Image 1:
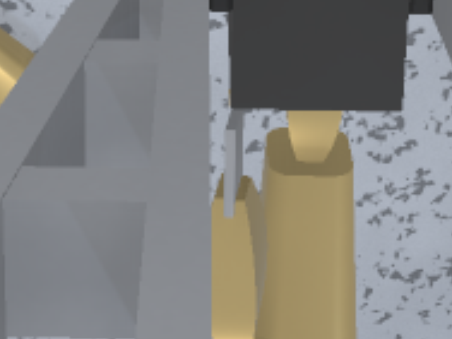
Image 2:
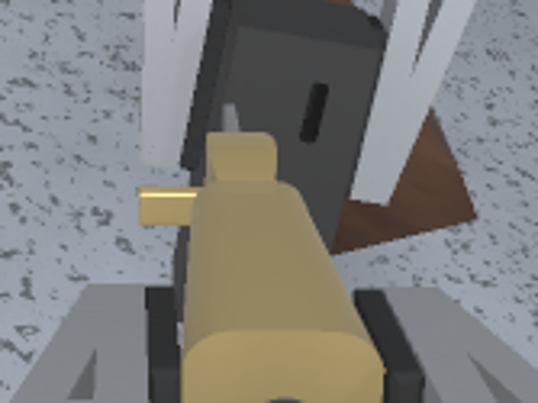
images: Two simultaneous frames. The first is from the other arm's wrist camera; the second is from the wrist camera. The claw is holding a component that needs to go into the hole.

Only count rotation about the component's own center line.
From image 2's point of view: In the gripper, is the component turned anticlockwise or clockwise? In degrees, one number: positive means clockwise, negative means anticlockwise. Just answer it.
0

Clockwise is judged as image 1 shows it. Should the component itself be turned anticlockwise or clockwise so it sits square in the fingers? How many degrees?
0°
